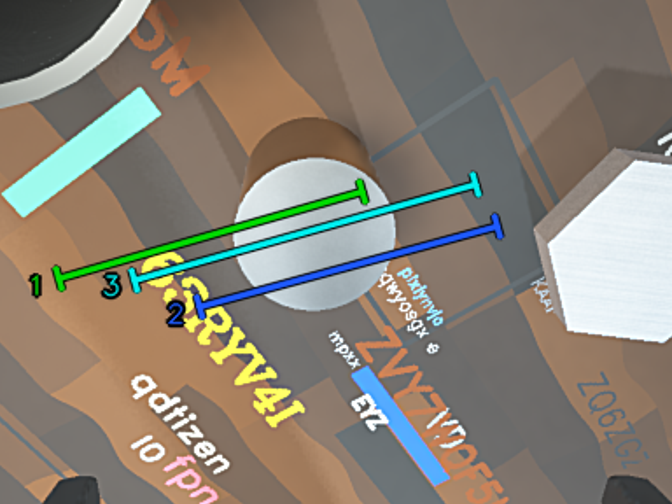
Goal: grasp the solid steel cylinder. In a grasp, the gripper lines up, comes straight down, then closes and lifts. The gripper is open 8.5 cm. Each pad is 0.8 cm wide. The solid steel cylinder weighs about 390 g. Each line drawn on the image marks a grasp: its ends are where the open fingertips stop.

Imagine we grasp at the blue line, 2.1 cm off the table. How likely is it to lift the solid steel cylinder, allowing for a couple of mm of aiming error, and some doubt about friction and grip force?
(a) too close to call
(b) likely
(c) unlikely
c
